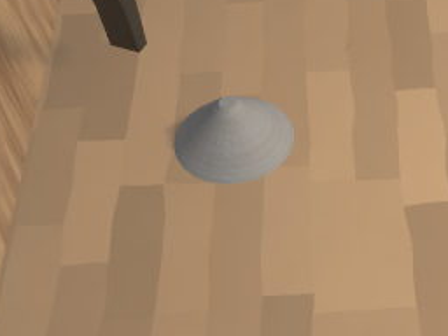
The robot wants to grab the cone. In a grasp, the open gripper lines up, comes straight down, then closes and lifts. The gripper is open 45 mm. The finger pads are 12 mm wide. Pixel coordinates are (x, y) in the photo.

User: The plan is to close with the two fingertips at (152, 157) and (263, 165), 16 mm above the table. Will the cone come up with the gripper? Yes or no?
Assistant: No
